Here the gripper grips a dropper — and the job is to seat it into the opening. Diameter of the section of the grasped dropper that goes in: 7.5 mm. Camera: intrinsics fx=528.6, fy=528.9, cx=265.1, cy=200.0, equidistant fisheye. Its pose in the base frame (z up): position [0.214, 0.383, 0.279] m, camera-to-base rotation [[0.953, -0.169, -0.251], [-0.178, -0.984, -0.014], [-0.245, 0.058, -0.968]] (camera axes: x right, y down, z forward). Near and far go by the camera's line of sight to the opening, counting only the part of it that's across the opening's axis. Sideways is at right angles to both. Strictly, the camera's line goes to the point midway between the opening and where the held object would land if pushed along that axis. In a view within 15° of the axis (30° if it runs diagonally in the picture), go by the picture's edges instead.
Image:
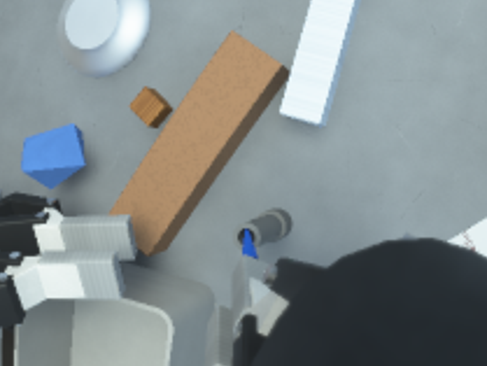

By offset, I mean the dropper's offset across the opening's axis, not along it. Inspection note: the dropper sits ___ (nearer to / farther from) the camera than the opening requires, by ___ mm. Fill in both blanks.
Nearer to, 2 mm

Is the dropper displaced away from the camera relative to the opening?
No

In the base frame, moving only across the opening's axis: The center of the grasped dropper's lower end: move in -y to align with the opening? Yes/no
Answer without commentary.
Yes

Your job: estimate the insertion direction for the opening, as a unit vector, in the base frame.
[0.00, 0.00, -1.00]

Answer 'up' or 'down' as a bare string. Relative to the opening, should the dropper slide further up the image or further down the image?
down

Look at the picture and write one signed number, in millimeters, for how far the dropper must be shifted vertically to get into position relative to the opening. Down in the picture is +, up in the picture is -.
+3 mm

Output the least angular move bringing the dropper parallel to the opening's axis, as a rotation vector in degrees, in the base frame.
[-15, -15, 0]

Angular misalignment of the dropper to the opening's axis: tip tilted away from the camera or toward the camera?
Away

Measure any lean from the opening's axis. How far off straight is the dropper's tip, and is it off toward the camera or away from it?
12°, away from the camera

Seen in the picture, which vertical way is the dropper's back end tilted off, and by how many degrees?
Down, 18°

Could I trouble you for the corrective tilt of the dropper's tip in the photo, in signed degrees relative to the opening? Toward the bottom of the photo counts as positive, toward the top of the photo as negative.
+18°
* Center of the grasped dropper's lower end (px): [246, 230]
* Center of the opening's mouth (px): [246, 237]
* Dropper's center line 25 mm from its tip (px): [248, 250]
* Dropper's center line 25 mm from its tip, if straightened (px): [228, 237]
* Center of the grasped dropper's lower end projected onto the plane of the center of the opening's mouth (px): [247, 230]
